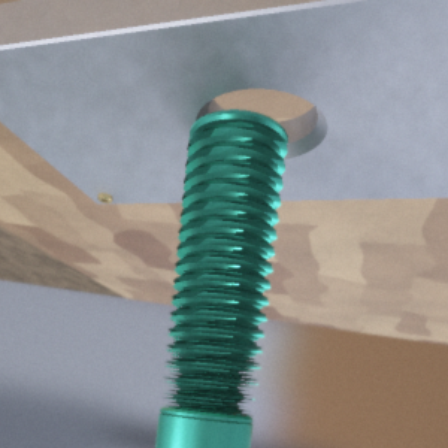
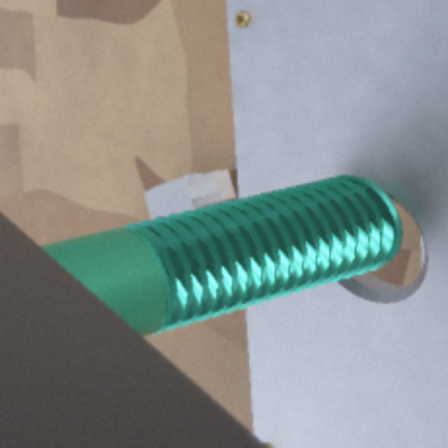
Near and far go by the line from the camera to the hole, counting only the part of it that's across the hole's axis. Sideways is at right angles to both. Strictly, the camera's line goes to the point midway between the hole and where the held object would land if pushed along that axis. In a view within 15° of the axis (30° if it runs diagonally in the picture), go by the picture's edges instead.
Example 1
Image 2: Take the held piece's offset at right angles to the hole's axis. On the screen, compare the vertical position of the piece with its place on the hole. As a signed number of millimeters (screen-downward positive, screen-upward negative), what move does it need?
+4.5 mm

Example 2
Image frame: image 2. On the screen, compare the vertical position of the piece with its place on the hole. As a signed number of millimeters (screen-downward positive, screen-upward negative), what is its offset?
-4.5 mm

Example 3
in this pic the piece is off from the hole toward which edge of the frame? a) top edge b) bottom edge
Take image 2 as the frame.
a
